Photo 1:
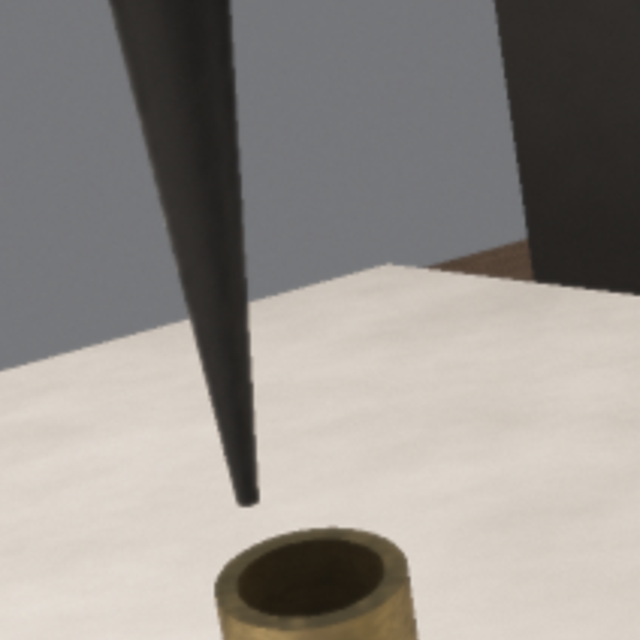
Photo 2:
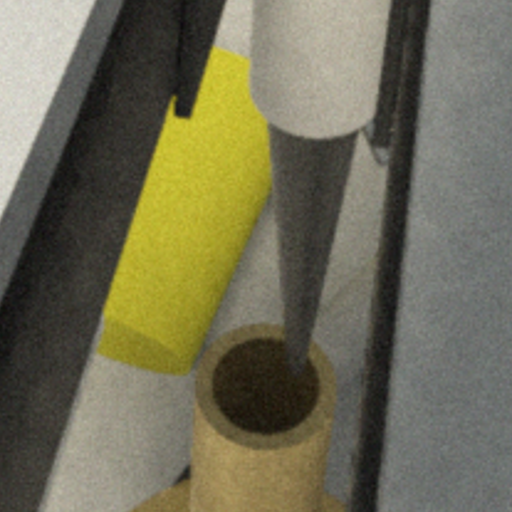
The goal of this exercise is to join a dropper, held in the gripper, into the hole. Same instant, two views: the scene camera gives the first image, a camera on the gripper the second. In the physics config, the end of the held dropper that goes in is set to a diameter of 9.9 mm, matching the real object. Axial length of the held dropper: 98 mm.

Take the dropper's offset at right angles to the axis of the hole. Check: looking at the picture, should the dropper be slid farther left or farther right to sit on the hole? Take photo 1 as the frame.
Farther right
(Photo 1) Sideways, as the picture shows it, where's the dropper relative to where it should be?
Too far left
